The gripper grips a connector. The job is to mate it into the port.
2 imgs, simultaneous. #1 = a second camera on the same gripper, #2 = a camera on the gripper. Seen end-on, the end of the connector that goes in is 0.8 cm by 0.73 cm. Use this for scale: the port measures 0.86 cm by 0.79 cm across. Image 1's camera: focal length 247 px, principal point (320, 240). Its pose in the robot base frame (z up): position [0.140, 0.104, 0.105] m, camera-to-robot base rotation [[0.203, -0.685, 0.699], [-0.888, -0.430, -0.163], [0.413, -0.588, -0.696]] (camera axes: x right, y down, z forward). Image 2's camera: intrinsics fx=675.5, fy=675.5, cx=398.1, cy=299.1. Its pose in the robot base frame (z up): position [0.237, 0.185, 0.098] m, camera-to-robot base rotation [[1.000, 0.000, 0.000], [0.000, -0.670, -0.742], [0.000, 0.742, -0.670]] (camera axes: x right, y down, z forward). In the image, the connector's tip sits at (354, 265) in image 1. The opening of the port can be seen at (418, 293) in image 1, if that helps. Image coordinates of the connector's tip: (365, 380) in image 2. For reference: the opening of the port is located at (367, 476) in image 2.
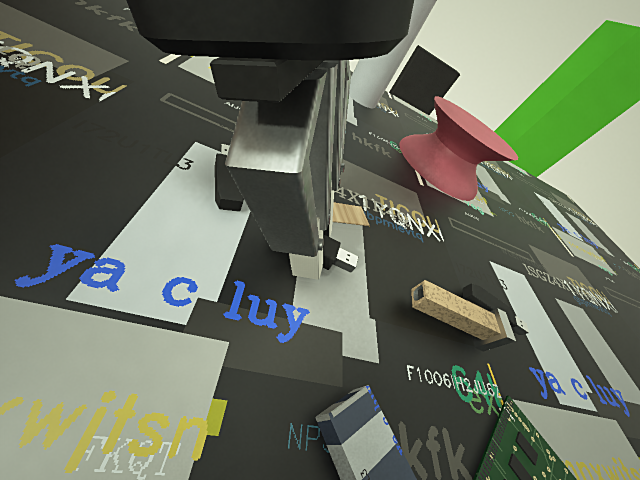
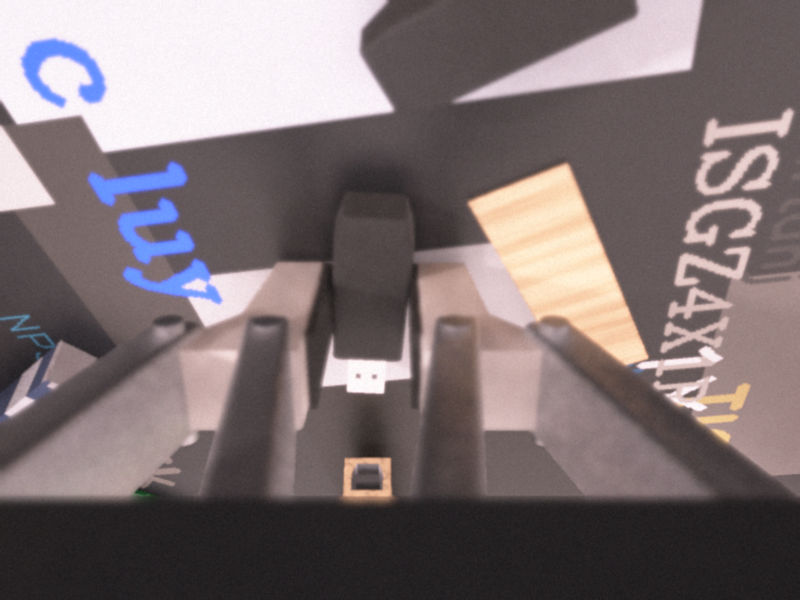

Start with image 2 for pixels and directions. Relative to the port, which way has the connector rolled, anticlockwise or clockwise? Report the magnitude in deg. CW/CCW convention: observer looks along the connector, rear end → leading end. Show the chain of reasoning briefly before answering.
Across its leading end, its midline runs from (348, 379) to (383, 381)
Matched to the port, that would run from (348, 379) to (383, 381)
So it's rolled about 0°
=> 0°

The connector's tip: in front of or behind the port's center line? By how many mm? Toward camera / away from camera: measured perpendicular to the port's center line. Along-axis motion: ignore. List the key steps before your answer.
Image 2: leading end at (365, 380), port at (367, 476)
Image 1: leading end at (354, 265), port at (418, 293)
Let g be the gap along the axis, d the offset away from image 2's camera, and s the offset to the right in image 2
s ≈ 1.2 mm
In image 2 it looks 21.2 mm out along the axis: 0.46 g + 0.89 d - 0.01 s = 21.2
In image 1 it looks 35.1 mm out along the axis: 0.83 g + 0.36 d + 0.42 s = 35.1
Solving: g = 40.4 mm, d = 3.0 mm
=> Behind, 3.0 mm

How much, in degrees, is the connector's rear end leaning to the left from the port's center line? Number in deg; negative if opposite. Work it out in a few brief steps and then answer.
Leading end at (365, 380)
30 mm back along its center line: (371, 281)
If it were straight, that would be at (360, 290)
The difference has a component of 12.0 px to the right
At about 5.12 px/mm, that's 12.0 / 5.12 = 2.3 mm
Its rear end leans asin(2.3 / 30) = 4° that way, so its leading end points to the left
=> -4

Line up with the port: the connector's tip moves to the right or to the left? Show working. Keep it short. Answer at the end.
Leading end at (365, 380), port at (367, 476)
Gap along the axis ≈ 40.3 mm
Pushed straight in, it lands at (371, 466)
Its miss has a component of 4.6 px to the right
Scale that way ≈ 3.71 px/mm
Offset = 4.6 / 3.71 = 1.2 mm
=> Left

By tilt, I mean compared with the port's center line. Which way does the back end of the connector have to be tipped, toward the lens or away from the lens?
Toward the lens
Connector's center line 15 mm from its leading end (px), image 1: (330, 254)
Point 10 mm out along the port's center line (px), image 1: (403, 286)
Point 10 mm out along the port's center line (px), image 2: (365, 458)
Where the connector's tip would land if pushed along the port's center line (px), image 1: (414, 294)

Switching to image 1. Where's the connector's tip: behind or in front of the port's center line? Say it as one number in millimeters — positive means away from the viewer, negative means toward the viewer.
2.9

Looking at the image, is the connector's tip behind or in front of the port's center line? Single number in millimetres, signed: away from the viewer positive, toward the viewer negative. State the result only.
2.9
